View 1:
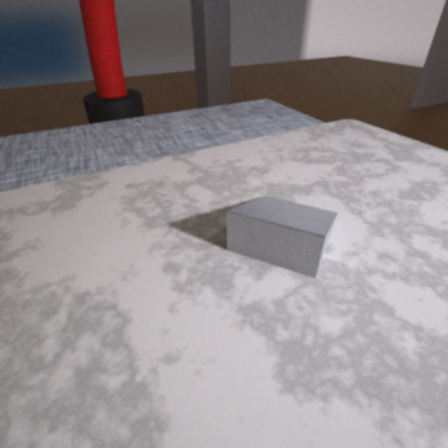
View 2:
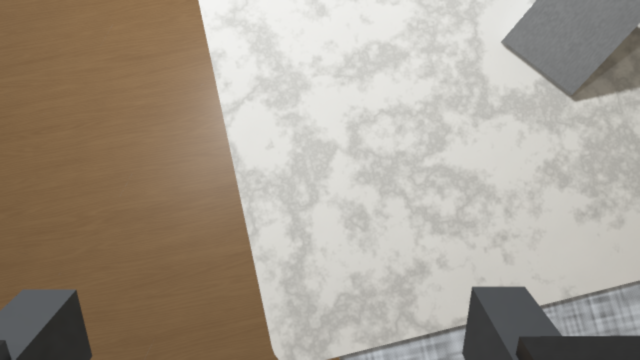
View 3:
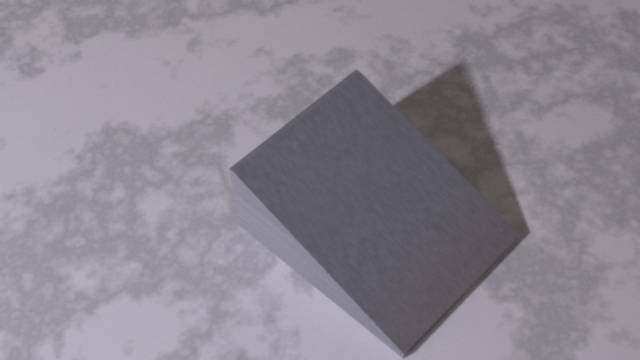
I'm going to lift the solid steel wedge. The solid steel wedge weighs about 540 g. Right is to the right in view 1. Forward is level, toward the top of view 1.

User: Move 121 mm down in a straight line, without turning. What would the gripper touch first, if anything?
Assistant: Nothing
